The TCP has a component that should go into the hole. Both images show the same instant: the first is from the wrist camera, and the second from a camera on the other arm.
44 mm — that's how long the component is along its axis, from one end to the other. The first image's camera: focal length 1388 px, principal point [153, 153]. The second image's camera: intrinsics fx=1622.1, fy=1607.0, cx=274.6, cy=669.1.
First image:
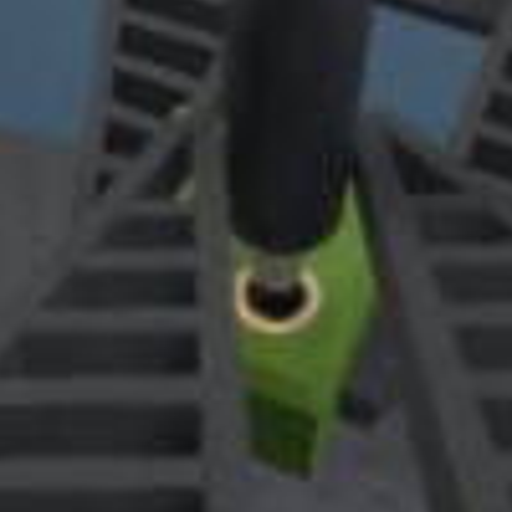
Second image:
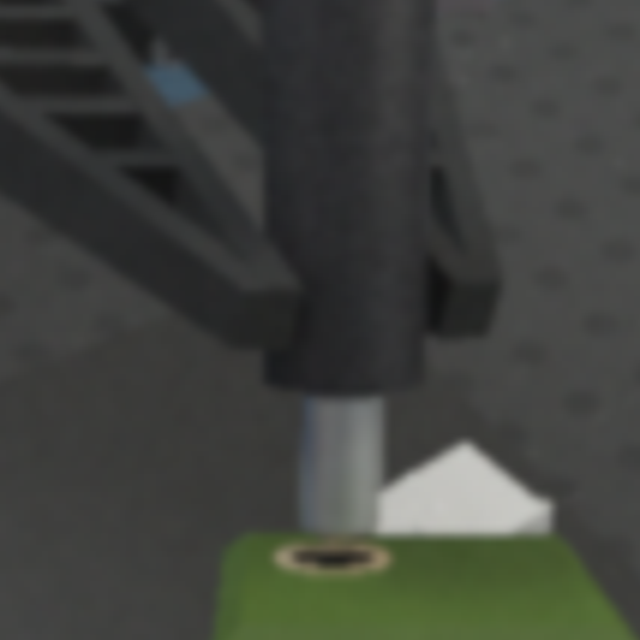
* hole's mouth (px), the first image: [276, 294]
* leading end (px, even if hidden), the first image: [276, 271]
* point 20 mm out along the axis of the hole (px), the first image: [287, 168]
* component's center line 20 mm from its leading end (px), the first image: [287, 141]
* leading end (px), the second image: [341, 536]
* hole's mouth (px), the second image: [332, 558]
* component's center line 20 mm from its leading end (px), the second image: [345, 248]
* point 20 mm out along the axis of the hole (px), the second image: [335, 276]
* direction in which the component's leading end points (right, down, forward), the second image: [0.00, 0.95, 0.31]
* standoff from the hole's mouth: 2 mm
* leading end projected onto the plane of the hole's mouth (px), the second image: [341, 562]
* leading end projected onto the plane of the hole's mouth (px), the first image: [275, 282]
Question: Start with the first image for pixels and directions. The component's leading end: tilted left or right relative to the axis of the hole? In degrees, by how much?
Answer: 0°
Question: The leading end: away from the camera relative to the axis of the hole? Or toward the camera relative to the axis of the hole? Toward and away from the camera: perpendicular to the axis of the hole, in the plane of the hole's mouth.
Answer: away
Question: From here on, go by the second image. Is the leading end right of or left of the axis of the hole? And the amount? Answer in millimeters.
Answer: right, 1 mm
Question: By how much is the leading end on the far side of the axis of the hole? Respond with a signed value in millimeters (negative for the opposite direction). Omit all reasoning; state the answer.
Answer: -1
